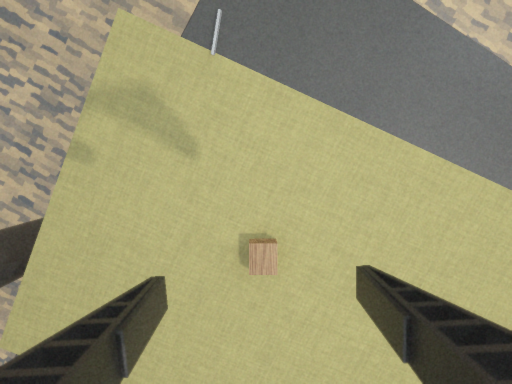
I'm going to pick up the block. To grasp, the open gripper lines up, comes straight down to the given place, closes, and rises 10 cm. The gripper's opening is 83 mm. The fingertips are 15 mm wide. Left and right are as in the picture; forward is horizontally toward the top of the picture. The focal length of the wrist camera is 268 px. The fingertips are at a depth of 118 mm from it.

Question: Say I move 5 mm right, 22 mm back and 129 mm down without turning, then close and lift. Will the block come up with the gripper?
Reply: No

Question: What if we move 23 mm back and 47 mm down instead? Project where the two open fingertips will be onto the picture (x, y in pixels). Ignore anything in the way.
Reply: [193, 290] and [325, 283]

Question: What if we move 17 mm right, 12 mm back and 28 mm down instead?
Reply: [215, 288] and [366, 280]

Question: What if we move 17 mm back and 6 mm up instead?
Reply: [163, 337] and [359, 326]
